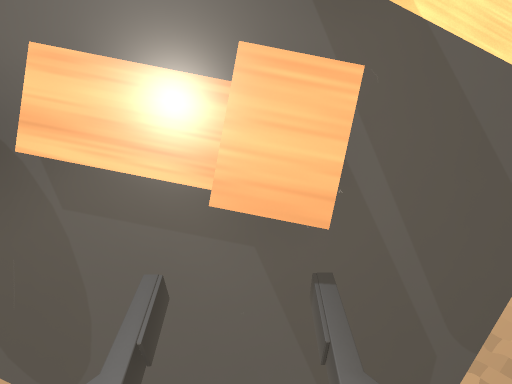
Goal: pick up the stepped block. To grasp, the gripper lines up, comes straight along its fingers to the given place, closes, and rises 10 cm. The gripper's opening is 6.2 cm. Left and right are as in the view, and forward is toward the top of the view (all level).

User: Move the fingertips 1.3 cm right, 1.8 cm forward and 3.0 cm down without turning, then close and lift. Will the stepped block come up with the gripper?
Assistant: No.

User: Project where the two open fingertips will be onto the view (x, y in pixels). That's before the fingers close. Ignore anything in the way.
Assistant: (207, 232) and (326, 230)

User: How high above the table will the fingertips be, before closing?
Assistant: 2.0 cm
